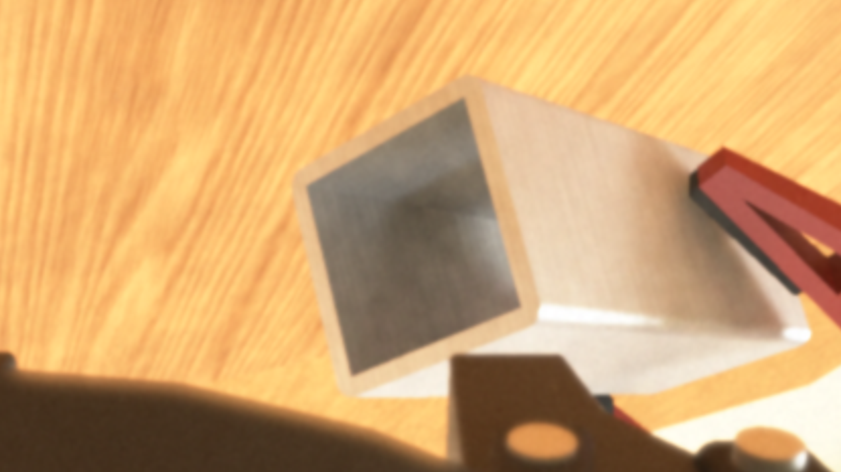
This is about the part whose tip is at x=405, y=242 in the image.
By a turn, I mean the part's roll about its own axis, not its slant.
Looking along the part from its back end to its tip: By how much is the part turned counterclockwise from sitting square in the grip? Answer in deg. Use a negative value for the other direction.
15

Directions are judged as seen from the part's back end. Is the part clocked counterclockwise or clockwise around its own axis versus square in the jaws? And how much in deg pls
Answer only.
15 deg counterclockwise
